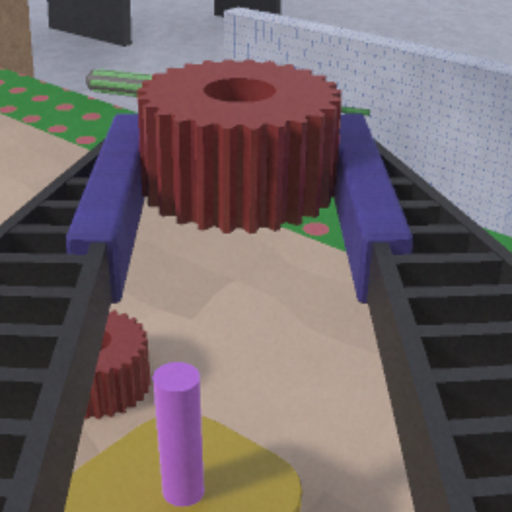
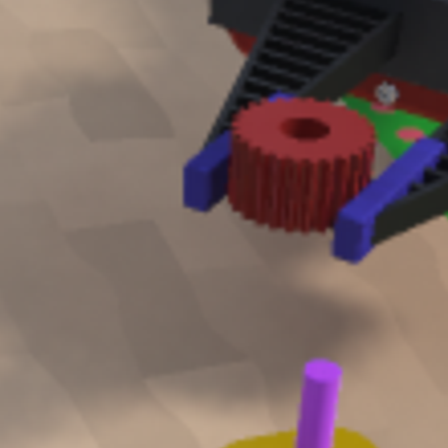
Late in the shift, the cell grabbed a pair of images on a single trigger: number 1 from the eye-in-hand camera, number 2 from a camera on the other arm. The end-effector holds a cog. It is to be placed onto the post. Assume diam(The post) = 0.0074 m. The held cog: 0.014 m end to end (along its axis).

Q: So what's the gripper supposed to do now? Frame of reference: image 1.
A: Move the cog 10 mm left. Then push it straight on.
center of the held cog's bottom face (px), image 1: [238, 185]
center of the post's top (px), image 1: [176, 376]
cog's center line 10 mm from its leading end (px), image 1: [239, 117]
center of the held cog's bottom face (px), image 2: [296, 199]
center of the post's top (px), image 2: [322, 370]
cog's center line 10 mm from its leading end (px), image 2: [302, 148]
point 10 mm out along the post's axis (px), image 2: [328, 327]
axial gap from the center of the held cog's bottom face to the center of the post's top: 34 mm
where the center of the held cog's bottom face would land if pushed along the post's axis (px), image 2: [280, 355]
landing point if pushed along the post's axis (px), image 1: [238, 377]
